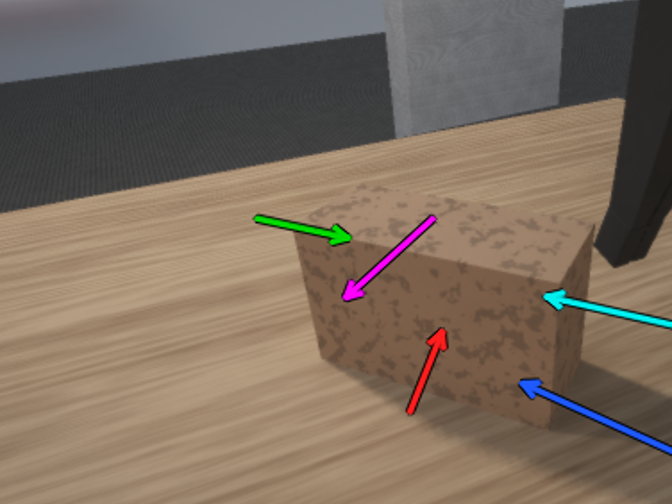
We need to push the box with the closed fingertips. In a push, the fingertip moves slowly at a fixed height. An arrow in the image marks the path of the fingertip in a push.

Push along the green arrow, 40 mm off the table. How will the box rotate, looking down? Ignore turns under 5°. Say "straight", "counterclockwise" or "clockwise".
straight

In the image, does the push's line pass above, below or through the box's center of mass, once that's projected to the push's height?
Through it

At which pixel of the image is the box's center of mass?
(445, 296)

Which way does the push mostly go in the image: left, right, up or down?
right

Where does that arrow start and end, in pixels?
From (257, 218) to (347, 237)
